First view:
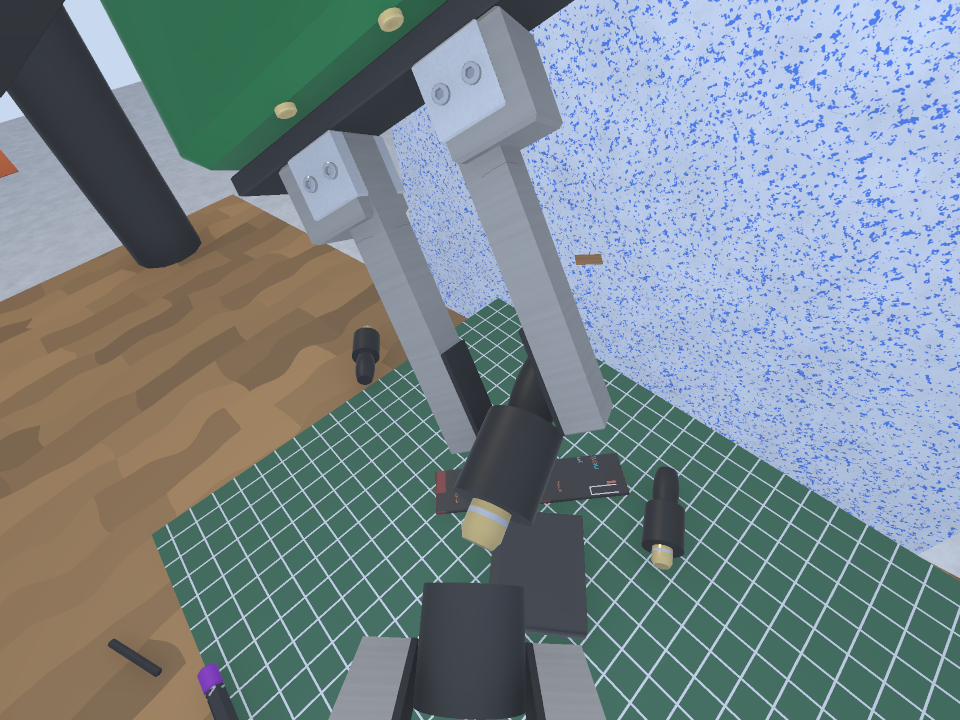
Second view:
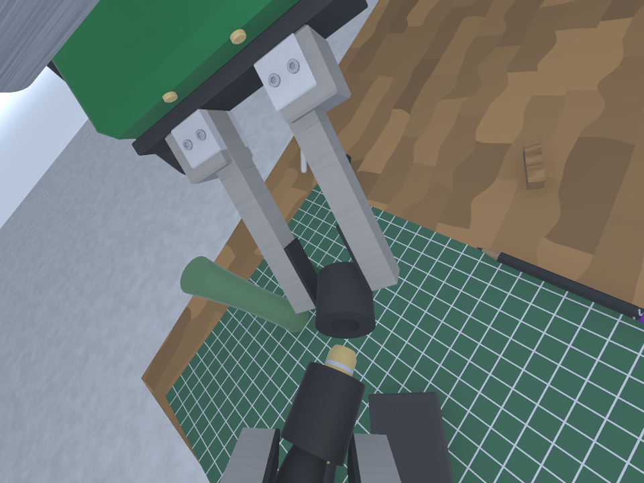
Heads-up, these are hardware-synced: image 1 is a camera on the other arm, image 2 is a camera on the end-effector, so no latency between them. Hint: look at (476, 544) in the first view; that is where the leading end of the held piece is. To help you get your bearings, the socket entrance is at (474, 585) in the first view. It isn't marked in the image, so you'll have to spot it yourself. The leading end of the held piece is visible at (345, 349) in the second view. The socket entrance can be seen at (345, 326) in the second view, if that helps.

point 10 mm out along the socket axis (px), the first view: (475, 542)
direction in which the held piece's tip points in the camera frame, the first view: [-0.40, 0.82, -0.40]
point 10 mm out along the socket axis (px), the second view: (345, 350)
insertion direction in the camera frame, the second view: [0.03, -0.75, 0.66]
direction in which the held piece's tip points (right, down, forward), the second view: [0.37, -0.79, 0.49]
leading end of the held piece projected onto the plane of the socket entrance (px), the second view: (344, 326)
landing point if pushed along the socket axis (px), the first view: (475, 585)
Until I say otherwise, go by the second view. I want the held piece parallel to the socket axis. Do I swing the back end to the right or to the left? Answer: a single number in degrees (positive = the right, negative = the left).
20
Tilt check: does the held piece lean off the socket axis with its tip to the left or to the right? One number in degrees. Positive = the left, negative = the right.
-20
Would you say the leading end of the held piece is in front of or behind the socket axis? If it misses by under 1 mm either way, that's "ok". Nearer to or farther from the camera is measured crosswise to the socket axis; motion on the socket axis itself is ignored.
ok
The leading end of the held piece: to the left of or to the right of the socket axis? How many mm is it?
left, 0.2 mm
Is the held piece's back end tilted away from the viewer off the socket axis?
yes
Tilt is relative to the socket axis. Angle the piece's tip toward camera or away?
away
